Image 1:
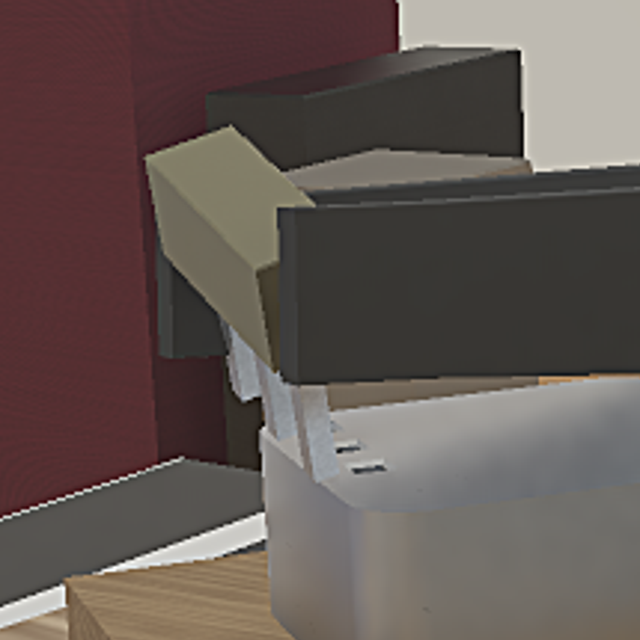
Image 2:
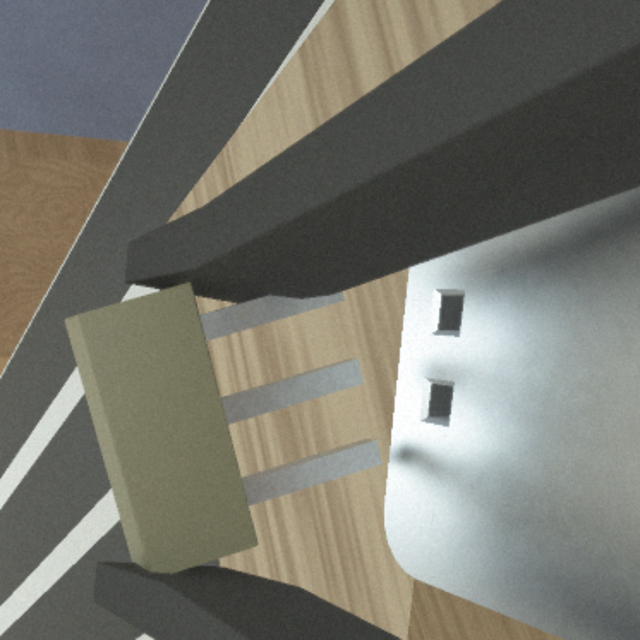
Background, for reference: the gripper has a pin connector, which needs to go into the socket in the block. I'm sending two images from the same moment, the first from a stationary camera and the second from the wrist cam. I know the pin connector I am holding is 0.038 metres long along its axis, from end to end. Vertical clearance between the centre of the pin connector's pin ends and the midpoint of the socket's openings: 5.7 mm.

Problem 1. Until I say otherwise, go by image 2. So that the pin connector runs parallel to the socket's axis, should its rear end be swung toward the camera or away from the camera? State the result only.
toward
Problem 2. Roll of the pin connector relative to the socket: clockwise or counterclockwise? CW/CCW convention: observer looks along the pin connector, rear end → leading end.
counterclockwise
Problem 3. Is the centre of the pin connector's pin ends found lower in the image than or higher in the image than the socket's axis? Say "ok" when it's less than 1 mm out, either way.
lower
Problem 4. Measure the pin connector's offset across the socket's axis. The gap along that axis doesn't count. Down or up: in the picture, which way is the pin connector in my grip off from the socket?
down
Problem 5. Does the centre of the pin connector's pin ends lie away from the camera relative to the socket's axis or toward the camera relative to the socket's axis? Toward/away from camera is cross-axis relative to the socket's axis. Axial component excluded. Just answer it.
away
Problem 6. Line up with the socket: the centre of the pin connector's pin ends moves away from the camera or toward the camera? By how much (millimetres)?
11.4 mm toward
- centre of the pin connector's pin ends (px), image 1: (284, 430)
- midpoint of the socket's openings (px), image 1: (344, 446)
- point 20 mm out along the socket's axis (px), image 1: (337, 308)
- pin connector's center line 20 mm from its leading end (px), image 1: (263, 309)
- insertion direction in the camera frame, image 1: [0.08, 0.96, 0.27]
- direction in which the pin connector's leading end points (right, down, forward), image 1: [0.19, 0.80, 0.57]
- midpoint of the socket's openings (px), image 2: (446, 312)
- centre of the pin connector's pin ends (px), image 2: (355, 371)
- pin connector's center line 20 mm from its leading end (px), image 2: (225, 410)
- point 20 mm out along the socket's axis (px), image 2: (320, 307)
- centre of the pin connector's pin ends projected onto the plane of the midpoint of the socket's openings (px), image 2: (388, 371)
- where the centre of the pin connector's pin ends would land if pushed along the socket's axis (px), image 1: (287, 470)
